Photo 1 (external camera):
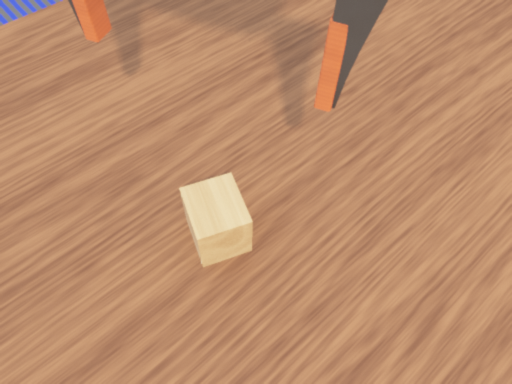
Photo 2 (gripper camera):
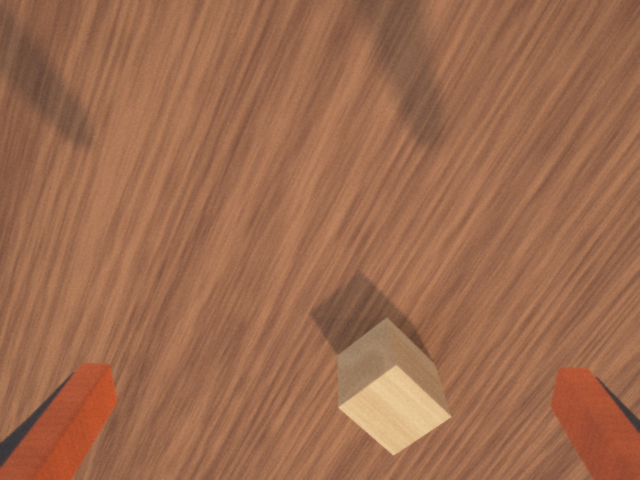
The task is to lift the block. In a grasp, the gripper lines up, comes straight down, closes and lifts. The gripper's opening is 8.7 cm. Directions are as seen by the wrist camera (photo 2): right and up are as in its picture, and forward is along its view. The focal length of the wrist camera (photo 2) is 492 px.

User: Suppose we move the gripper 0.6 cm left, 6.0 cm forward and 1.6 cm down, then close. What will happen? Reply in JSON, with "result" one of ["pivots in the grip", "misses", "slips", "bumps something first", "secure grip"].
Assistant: {"result": "secure grip"}

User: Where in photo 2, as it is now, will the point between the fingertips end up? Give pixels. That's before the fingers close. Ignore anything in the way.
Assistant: [309, 379]

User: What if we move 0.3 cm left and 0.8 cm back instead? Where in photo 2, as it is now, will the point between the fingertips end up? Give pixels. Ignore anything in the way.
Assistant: [317, 398]

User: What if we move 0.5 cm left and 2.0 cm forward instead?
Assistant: [309, 360]

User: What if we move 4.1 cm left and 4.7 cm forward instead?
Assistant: [190, 337]

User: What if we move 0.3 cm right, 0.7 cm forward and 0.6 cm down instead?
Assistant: [342, 402]

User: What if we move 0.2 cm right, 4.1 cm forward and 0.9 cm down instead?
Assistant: [335, 373]

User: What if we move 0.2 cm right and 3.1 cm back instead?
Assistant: [352, 452]
